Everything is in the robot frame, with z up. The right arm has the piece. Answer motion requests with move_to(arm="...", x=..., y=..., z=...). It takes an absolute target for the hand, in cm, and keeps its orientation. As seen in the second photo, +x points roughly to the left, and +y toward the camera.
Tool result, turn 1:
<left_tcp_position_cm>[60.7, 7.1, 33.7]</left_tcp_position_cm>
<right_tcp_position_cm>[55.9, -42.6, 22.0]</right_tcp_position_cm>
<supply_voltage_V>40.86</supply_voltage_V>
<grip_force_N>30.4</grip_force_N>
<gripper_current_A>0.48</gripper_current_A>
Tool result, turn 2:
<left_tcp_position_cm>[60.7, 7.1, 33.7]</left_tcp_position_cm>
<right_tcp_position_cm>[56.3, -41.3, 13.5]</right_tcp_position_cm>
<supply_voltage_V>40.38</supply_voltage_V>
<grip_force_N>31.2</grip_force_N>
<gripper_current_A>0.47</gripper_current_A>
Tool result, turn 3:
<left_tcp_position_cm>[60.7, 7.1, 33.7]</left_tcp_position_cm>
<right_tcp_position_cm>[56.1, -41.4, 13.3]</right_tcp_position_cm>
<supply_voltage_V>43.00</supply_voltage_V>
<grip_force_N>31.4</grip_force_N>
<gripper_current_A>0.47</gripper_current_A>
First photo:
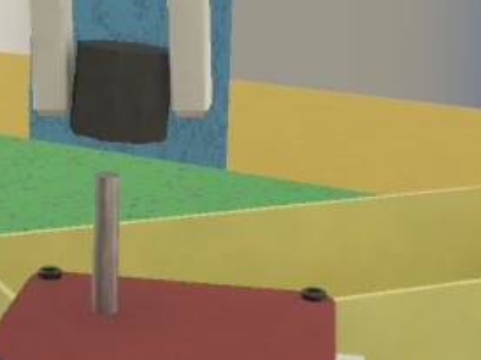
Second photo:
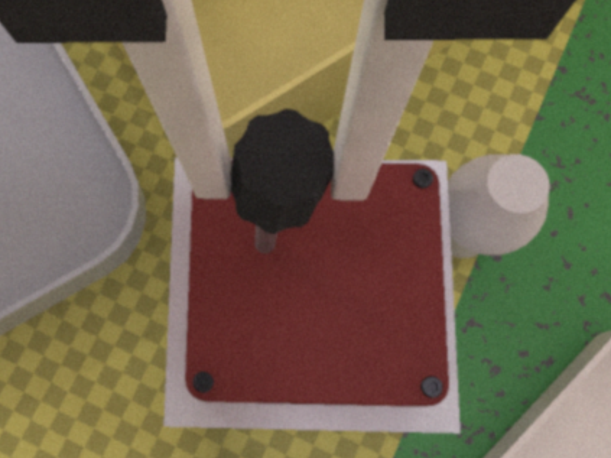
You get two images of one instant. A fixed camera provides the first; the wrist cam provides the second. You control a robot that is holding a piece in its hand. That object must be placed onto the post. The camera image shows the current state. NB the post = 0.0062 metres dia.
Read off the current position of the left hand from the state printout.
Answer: [60.7, 7.1, 33.7]
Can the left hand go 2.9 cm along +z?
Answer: move_to(arm="left", x=60.7, y=7.1, z=36.6)
